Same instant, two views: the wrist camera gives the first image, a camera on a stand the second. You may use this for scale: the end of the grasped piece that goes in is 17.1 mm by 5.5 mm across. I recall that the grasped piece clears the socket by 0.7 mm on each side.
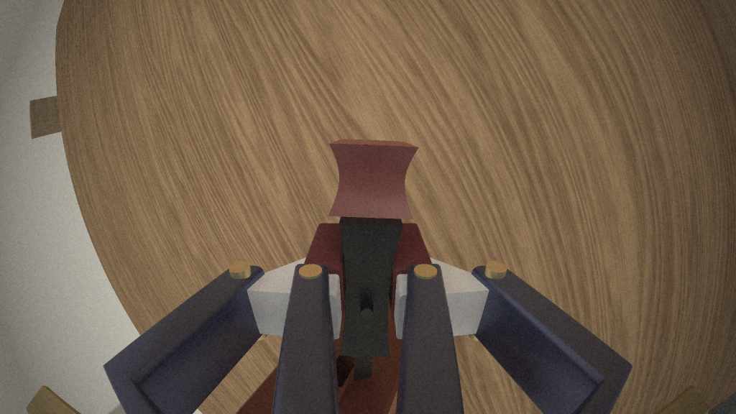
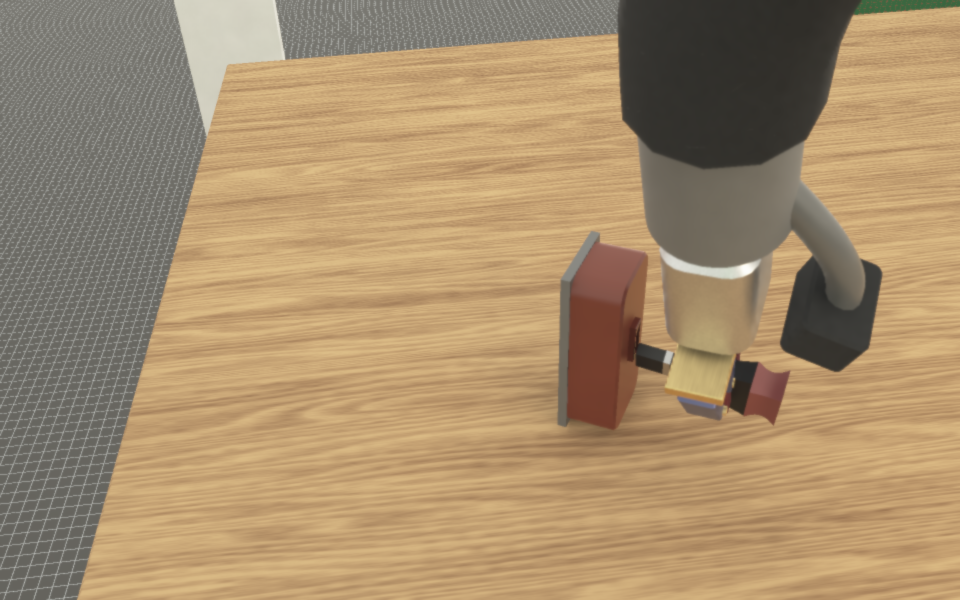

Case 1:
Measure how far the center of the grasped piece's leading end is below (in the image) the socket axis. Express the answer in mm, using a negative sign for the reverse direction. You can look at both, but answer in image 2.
7.4

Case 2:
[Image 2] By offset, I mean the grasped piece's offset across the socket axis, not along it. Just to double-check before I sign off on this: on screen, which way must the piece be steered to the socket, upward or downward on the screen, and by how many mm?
Upward, 7.4 mm

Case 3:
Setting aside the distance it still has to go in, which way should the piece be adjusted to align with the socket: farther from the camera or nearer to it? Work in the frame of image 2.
Farther

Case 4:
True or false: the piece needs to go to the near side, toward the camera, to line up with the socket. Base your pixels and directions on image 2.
False

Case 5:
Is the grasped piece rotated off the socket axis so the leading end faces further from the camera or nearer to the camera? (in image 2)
Nearer

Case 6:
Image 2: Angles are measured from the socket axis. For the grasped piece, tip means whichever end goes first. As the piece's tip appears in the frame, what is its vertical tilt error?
Tip tilted up

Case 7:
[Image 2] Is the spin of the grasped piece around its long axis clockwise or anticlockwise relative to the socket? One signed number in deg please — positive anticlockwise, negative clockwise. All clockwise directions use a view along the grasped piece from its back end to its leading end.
20

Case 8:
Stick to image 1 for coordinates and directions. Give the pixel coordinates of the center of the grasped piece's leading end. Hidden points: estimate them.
(362, 364)

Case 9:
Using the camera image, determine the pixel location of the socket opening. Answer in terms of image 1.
(340, 370)

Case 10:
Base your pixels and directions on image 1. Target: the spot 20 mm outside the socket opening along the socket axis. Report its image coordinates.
(337, 330)

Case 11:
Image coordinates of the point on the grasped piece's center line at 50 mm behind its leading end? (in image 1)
(369, 227)

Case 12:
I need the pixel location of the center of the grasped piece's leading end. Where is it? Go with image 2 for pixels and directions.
(637, 355)

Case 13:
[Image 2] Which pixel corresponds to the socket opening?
(637, 340)

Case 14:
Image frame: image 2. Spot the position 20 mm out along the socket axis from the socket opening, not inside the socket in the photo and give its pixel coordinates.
(676, 349)

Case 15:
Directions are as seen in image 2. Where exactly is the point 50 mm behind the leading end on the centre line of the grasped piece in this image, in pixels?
(736, 385)

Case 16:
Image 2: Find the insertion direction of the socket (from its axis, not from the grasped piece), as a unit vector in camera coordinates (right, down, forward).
[-0.91, -0.22, 0.35]

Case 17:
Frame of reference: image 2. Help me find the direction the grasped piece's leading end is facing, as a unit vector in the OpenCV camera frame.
[-0.91, -0.27, 0.31]

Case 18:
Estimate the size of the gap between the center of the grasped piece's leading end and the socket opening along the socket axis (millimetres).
2.0 mm

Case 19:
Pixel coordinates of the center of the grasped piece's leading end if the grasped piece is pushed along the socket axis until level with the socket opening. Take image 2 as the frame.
(633, 354)

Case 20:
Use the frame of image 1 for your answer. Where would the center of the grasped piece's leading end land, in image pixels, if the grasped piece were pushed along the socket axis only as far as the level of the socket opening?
(362, 367)

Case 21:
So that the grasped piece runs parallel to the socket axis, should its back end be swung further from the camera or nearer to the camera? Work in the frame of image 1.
Nearer

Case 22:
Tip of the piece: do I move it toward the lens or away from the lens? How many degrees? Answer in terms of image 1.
Away from the lens, 3°

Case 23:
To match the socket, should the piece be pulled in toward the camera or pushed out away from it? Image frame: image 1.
Pulled in

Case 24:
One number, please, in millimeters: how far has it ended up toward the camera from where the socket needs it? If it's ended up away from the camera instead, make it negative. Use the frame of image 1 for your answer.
-1.1 mm

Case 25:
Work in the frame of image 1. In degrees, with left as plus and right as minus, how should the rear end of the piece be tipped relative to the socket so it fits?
+2°

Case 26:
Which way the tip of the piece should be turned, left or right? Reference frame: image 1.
It should be turned to the right.
